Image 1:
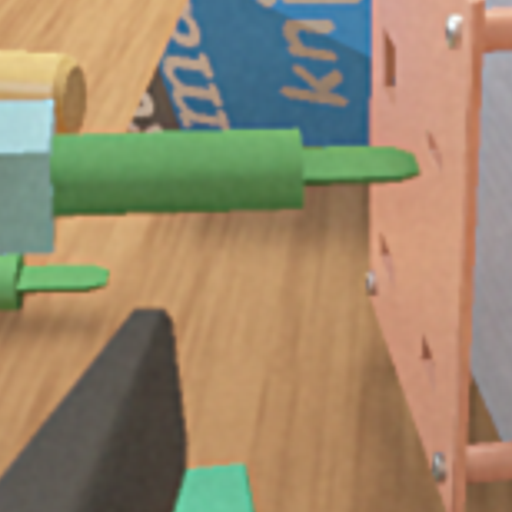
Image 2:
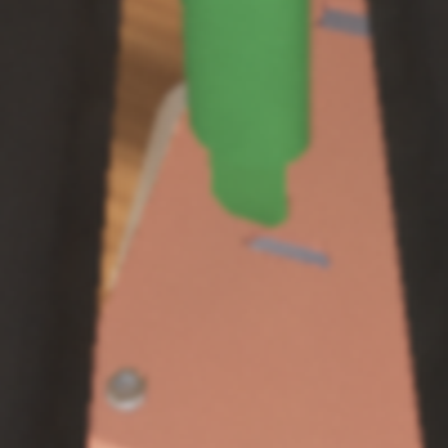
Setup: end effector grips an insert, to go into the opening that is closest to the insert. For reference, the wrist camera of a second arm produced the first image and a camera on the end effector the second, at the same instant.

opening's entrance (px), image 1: [434, 152]
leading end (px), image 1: [417, 165]
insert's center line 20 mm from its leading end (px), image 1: [256, 170]
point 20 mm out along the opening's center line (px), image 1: [278, 162]
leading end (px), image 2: [252, 217]
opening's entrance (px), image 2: [289, 245]
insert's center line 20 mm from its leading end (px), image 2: [248, 91]
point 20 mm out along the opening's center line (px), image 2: [282, 115]
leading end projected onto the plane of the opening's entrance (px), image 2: [253, 236]
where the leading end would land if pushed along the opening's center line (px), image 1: [441, 164]

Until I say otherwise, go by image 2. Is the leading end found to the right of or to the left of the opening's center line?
left

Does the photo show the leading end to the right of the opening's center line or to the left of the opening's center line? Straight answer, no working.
left

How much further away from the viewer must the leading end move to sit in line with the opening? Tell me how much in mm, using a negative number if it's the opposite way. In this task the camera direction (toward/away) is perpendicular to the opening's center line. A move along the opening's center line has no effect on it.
-1

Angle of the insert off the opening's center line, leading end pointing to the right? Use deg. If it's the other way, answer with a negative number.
-1.4

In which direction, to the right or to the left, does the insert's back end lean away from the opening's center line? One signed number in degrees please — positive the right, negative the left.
1.4

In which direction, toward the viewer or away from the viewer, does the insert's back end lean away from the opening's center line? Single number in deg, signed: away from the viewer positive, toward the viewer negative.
-1.9

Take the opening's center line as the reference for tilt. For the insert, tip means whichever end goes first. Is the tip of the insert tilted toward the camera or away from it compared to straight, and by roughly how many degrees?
Away from the camera, 1.9°

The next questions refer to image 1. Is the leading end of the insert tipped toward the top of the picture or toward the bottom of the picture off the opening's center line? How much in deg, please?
2.0 degrees down

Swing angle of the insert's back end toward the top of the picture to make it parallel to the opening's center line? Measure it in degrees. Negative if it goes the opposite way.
-2.0
